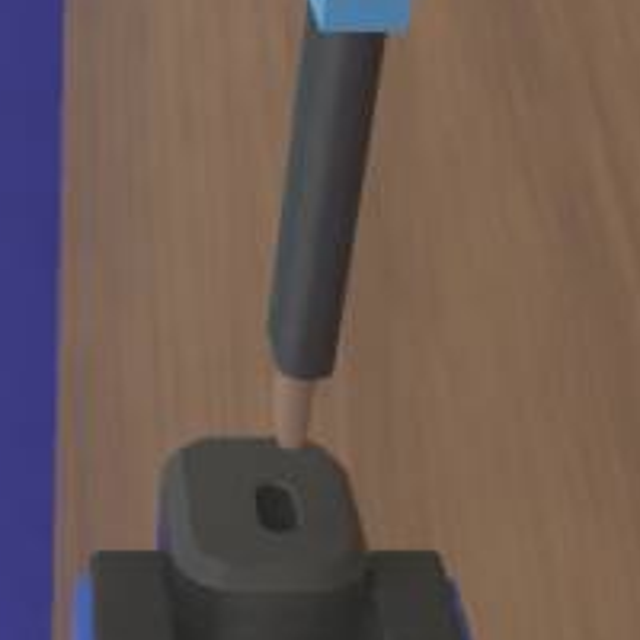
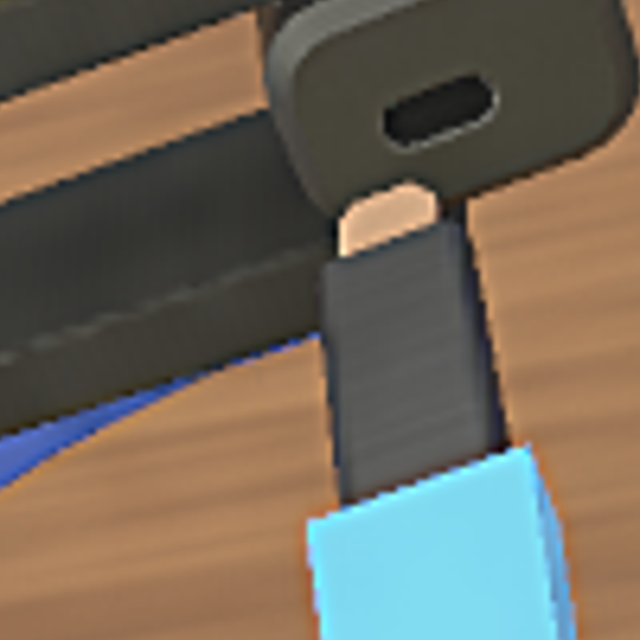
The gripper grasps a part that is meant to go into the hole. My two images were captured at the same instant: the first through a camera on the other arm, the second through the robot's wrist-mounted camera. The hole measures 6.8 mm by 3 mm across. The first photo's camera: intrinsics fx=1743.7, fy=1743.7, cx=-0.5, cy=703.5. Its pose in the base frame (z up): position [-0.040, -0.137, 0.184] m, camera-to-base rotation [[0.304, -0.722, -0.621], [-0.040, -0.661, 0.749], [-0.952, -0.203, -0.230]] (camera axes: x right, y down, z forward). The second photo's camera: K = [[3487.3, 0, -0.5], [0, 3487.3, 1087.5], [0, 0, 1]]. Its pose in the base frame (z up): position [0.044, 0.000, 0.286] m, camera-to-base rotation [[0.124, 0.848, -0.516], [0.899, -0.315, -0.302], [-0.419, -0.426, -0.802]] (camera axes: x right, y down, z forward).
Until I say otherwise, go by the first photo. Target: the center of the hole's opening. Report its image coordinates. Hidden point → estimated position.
(276, 506)

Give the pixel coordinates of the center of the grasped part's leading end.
(287, 433)

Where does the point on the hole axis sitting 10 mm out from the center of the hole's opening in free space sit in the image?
(290, 400)

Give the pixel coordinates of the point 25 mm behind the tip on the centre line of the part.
(332, 113)

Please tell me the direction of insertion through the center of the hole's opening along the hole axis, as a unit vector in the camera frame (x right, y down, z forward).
[0.00, 0.75, 0.66]

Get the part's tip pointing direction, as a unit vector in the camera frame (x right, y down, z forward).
[-0.01, 0.75, 0.66]

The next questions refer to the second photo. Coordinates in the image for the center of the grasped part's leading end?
(385, 205)

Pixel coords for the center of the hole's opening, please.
(438, 113)

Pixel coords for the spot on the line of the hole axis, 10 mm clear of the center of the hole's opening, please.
(452, 195)

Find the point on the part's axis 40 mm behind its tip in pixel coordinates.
(445, 608)

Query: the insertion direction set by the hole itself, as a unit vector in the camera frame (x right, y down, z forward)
[0.01, -0.68, 0.74]

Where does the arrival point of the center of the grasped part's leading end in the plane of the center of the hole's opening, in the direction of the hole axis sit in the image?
(374, 128)

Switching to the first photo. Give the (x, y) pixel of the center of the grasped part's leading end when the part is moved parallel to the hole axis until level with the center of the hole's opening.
(275, 534)

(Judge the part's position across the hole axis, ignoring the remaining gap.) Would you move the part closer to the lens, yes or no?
No

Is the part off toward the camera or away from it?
toward

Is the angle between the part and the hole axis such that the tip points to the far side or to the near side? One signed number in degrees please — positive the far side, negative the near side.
0

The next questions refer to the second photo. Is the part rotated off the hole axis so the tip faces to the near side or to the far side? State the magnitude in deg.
near side, 1 degree
